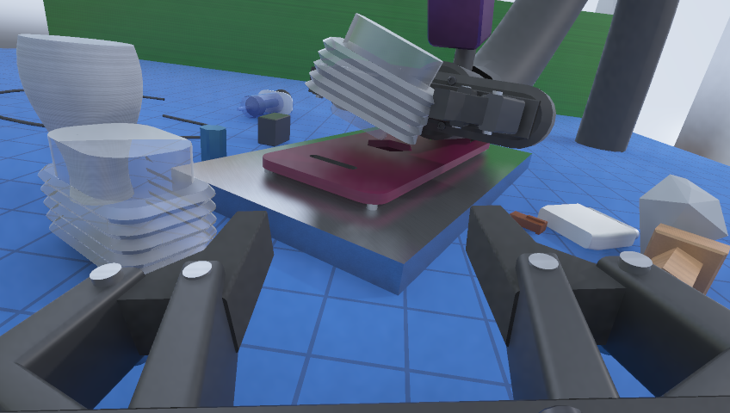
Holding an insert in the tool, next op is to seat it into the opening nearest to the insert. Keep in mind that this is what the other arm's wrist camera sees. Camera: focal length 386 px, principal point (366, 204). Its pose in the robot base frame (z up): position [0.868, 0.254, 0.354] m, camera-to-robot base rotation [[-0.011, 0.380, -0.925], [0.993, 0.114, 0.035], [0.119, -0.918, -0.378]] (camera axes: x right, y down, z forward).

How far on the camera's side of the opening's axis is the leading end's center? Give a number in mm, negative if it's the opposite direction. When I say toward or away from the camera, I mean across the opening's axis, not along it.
12
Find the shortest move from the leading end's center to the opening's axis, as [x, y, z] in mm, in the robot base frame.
[-12.0, -11.1, 0.0]
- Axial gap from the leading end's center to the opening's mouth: 23 mm
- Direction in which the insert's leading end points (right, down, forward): [-0.45, 0.79, 0.41]
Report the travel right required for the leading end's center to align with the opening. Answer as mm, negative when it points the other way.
-11
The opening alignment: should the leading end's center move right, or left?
Left
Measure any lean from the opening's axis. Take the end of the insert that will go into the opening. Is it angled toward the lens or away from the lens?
Away from the lens
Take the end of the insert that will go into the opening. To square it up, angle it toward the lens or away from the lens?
Toward the lens
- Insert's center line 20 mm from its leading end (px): (375, 88)
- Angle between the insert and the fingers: 89°
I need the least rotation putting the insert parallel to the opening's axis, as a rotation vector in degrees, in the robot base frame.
[20, -5, 0]
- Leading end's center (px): (356, 125)
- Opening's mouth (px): (332, 161)
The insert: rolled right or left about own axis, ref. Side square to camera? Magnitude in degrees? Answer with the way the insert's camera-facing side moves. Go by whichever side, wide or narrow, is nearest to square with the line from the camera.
6° left
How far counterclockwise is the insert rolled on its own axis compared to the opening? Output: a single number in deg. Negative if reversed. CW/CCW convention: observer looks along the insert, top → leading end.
22
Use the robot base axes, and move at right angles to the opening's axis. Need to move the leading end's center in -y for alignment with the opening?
Yes
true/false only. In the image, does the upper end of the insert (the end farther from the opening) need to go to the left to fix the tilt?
true
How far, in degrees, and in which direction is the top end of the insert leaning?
20° to the right
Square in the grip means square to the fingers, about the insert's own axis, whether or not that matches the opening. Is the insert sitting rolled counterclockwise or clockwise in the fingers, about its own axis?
Counterclockwise
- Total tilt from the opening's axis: 21°
